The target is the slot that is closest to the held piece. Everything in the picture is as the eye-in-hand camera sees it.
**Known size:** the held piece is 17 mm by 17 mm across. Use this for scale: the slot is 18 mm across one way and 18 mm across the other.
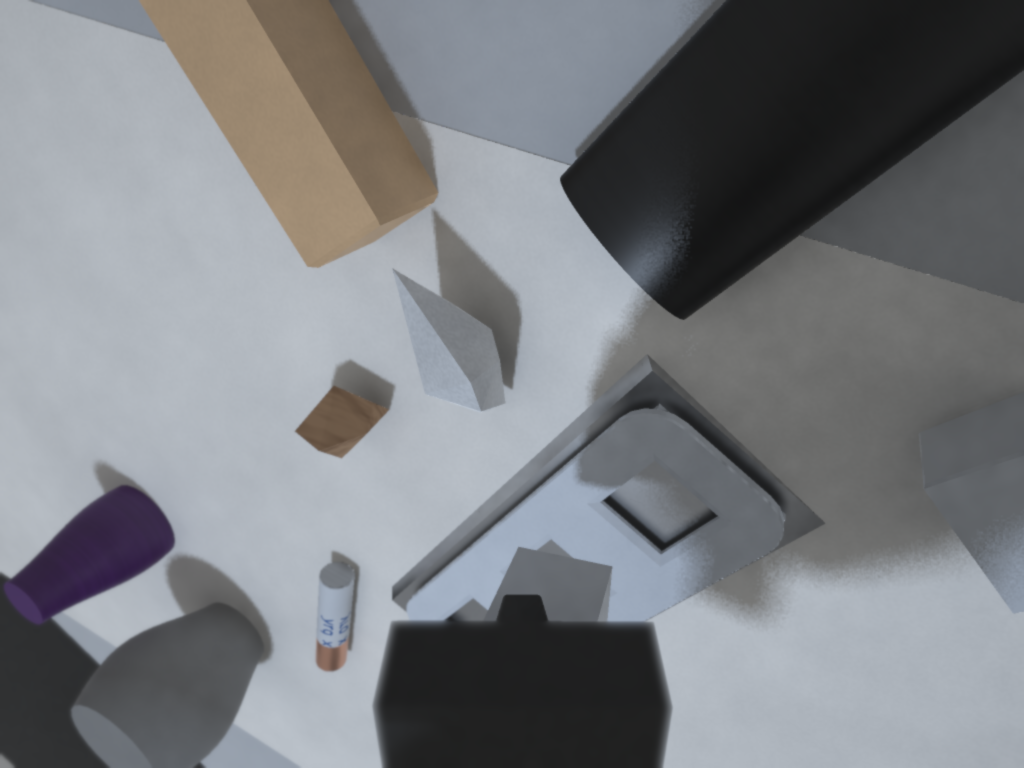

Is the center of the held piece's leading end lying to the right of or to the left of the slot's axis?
left

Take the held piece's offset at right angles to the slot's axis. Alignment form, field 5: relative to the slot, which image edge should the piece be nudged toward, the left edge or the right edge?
Right edge

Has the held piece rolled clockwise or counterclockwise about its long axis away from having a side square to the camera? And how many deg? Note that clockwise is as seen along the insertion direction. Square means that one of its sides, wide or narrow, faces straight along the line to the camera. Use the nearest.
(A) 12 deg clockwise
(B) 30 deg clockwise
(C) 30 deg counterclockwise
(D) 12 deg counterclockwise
D

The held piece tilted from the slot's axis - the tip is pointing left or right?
left

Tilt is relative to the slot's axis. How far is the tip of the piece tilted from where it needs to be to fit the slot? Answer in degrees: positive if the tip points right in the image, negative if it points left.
-3°

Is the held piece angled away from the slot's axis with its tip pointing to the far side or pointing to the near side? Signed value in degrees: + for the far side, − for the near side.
7

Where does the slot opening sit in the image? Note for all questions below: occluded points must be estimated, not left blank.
[656, 512]

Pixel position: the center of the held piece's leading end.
[563, 591]

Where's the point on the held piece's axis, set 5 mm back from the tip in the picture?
[556, 610]

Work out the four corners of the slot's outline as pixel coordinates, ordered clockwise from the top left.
[598, 505], [653, 463], [719, 521], [659, 558]

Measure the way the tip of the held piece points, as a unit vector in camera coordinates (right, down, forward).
[0.30, -0.41, 0.86]

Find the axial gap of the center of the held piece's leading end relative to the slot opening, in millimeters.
28.4

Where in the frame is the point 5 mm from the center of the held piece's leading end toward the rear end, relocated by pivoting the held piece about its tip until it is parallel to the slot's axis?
[554, 612]

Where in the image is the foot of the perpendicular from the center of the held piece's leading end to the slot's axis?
[624, 615]

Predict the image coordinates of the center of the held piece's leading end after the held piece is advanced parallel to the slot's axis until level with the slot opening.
[604, 494]
